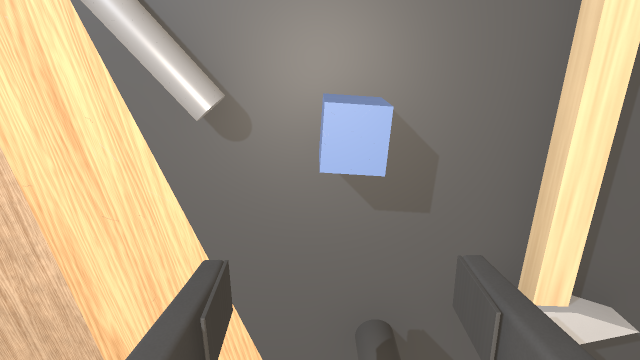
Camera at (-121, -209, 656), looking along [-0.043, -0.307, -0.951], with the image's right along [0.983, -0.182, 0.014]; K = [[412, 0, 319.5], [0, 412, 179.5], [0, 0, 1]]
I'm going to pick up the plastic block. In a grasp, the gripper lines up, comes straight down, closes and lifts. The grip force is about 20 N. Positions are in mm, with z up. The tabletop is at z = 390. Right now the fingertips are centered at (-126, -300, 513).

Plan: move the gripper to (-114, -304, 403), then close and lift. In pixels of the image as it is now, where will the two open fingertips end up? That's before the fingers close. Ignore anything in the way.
(283, 194) and (418, 192)

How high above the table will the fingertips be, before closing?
13 mm

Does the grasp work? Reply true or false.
false

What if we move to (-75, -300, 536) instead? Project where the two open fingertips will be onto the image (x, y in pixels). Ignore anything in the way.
(365, 297) and (626, 292)

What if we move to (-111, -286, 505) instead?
(263, 238) and (482, 235)

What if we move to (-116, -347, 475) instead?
(287, 319) and (458, 316)
